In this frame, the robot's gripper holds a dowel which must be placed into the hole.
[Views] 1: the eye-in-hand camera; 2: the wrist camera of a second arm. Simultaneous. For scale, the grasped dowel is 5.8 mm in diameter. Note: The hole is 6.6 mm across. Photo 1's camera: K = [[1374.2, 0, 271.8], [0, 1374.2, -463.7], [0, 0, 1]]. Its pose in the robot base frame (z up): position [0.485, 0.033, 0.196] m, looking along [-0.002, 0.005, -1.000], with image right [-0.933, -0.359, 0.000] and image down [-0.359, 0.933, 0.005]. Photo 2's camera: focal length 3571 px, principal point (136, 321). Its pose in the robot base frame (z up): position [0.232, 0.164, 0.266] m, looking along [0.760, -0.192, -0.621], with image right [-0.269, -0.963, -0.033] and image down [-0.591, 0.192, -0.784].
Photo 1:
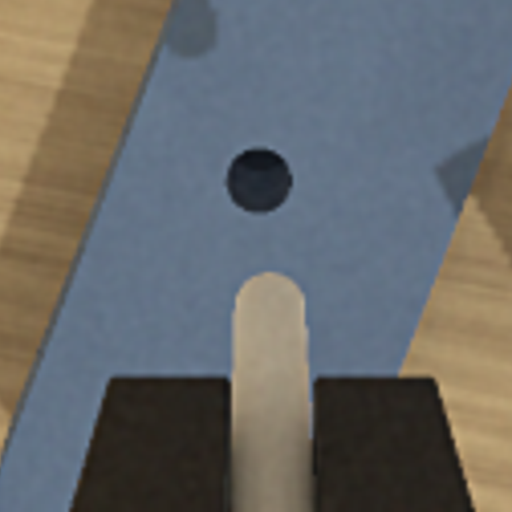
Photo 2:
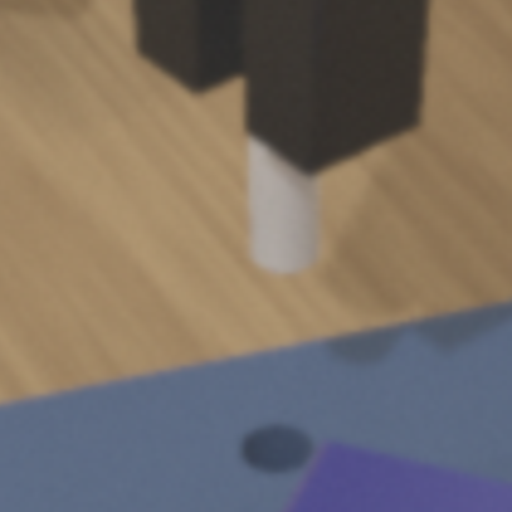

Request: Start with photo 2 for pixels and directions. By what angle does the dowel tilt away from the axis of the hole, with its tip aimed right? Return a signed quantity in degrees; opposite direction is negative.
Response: 0.5
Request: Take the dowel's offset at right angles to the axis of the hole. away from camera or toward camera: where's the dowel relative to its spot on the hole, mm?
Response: toward camera, 0.7 mm
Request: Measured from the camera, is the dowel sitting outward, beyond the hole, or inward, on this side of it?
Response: Inward
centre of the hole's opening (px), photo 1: (259, 180)
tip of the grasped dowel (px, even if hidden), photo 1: (269, 302)
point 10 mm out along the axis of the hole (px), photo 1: (258, 232)
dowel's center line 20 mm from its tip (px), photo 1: (271, 471)
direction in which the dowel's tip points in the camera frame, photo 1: [-0.01, -0.02, 1.00]
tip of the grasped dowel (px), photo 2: (285, 257)
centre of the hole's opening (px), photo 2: (277, 448)
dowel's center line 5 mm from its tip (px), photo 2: (284, 210)
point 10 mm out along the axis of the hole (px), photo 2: (276, 361)
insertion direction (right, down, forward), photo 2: [0.03, 0.78, 0.62]
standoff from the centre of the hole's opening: 21.9 mm
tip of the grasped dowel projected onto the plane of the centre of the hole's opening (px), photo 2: (286, 453)
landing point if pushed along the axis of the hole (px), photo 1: (270, 178)
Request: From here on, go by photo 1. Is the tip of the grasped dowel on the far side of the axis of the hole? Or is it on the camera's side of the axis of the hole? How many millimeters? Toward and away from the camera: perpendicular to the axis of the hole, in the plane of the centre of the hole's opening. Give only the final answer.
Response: camera's side, 0.2 mm
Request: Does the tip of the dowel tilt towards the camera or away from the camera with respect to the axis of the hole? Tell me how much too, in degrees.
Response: towards, 1.0°
